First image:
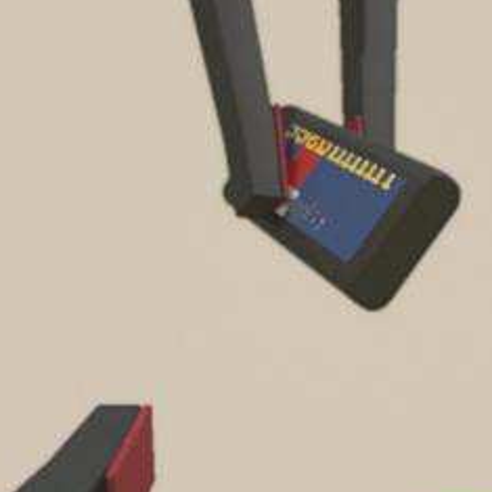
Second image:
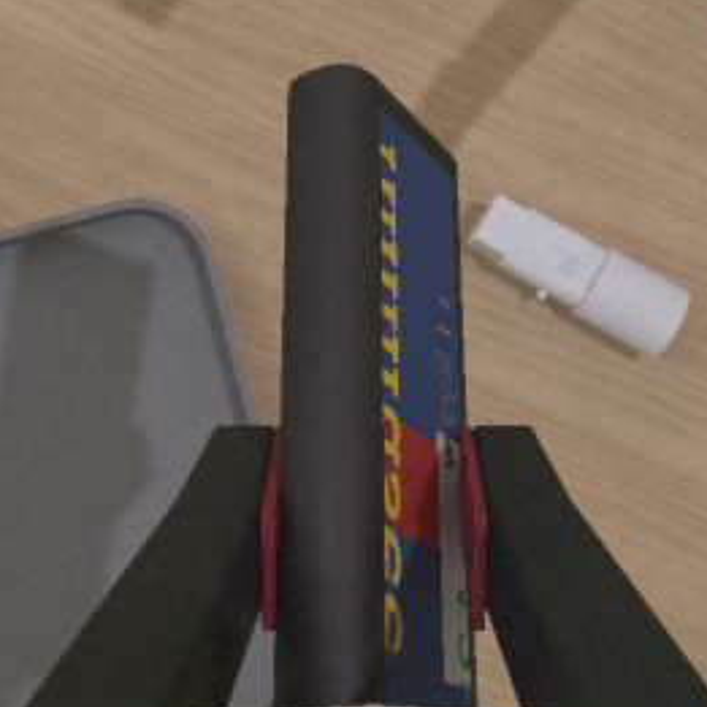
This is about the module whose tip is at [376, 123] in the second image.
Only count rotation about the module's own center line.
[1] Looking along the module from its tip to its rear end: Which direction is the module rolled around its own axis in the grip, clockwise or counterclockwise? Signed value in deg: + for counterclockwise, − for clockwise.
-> -28
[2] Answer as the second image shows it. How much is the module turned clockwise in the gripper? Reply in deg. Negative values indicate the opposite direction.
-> -28
